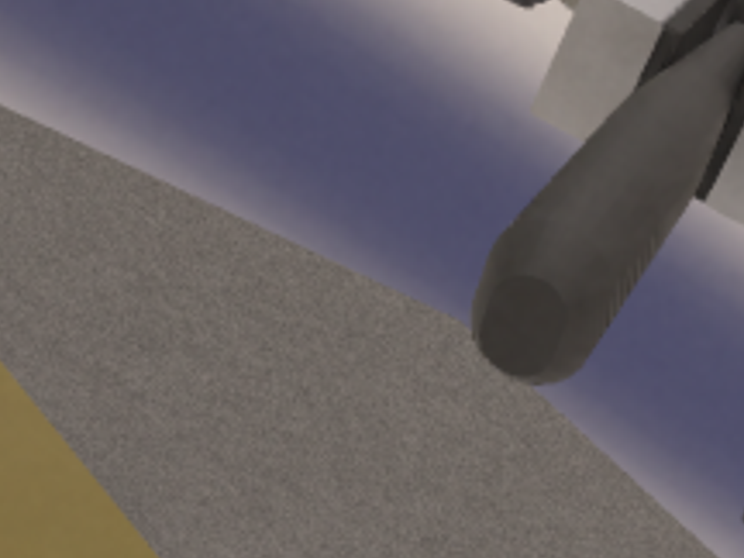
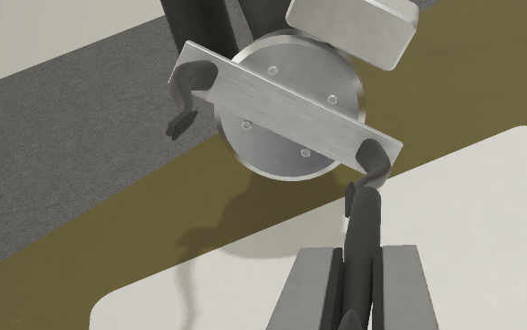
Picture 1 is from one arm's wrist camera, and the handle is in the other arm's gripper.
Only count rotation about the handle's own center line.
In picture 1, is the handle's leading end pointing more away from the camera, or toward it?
toward
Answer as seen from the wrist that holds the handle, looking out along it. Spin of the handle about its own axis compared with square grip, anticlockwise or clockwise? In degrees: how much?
clockwise, 5°
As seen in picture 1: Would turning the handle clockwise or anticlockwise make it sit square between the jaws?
clockwise
